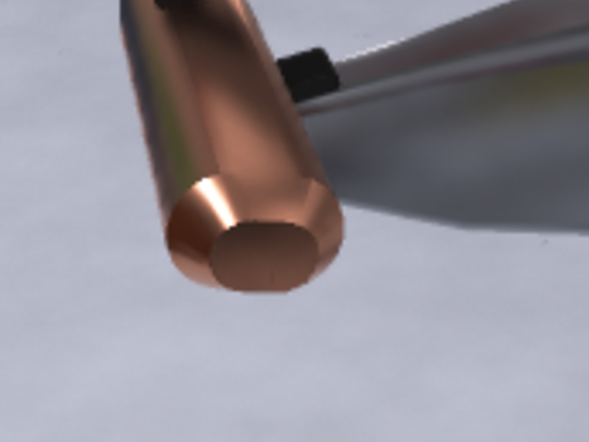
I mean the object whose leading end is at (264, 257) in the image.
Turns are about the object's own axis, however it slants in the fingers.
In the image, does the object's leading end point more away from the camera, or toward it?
Toward
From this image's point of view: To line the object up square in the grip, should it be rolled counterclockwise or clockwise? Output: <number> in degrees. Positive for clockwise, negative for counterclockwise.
-24
